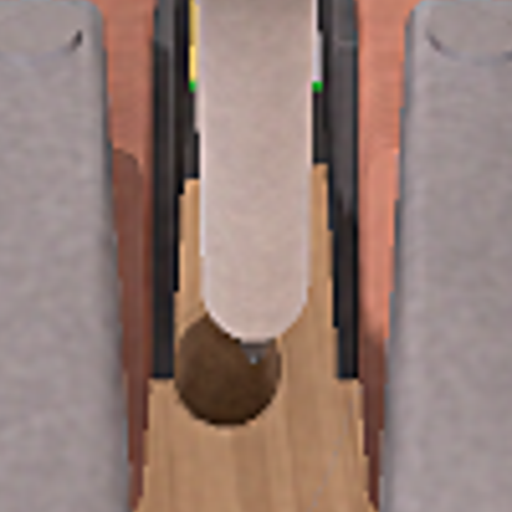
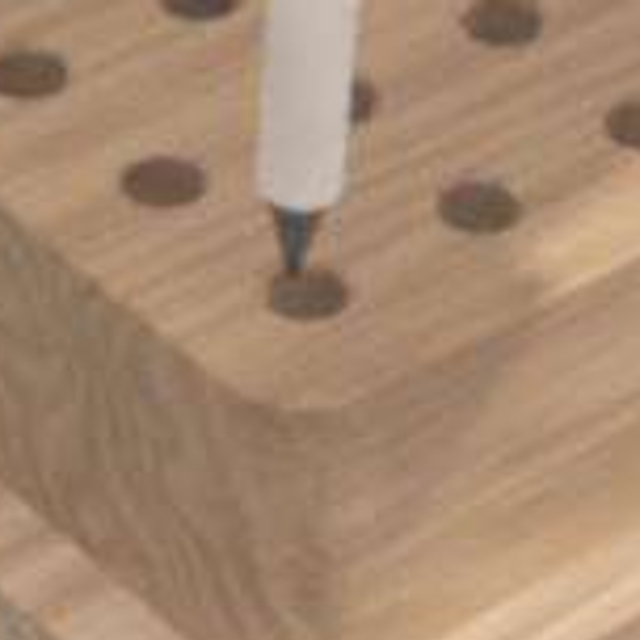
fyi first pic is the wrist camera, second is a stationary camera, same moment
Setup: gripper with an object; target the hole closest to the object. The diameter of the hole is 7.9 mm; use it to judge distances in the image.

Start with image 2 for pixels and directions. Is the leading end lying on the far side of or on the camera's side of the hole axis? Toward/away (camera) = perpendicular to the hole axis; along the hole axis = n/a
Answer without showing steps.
Far side
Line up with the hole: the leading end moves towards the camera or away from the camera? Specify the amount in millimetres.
1.6 mm towards
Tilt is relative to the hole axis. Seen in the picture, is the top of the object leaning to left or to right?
right
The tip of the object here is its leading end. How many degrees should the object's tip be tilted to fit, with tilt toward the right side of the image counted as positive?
3°
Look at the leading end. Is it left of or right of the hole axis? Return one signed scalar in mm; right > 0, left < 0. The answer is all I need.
-1.2
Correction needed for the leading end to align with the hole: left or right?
Right
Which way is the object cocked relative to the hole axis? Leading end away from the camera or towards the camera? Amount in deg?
2 deg towards
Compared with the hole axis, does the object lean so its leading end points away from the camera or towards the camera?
Towards
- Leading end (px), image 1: (255, 358)
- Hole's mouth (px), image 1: (227, 361)
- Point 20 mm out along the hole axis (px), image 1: (225, 177)
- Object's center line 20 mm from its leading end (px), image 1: (255, 194)
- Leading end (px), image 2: (291, 275)
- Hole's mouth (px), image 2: (305, 288)
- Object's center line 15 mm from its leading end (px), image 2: (302, 132)
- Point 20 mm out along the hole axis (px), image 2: (307, 101)
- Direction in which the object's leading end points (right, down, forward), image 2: [-0.12, 0.69, 0.71]
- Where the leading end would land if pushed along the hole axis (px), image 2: (291, 276)
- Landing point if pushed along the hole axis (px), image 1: (255, 359)
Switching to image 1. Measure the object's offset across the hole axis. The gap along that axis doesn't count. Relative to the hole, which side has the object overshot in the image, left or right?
Right
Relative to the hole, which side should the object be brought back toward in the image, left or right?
Left
